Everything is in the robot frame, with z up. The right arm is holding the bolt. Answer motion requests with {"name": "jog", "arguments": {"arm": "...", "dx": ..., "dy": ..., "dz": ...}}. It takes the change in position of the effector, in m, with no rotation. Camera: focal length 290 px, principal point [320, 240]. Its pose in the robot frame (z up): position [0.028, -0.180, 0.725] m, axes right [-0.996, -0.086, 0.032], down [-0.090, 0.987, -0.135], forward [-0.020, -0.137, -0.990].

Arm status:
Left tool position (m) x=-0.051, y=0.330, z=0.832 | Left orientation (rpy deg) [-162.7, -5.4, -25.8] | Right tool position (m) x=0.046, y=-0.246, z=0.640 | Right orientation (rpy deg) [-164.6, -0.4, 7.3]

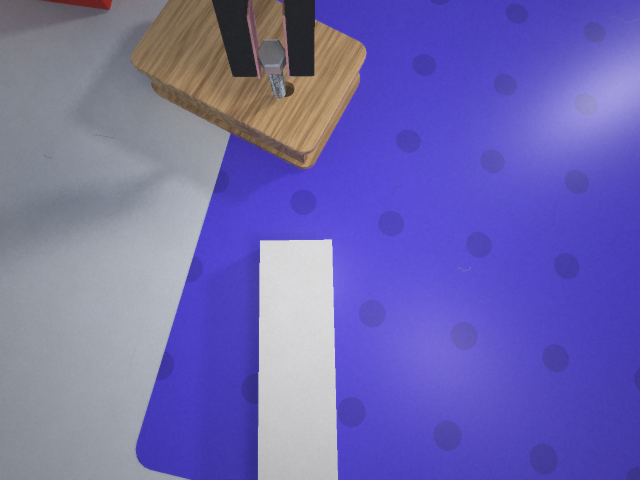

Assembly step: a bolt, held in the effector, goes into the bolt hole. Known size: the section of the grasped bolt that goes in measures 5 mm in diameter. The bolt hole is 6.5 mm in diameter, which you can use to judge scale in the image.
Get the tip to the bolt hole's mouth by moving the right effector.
{"name": "jog", "arguments": {"arm": "right", "dx": -0.002, "dy": -0.003, "dz": -0.002}}

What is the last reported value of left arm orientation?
[-162.7, -5.4, -25.8]
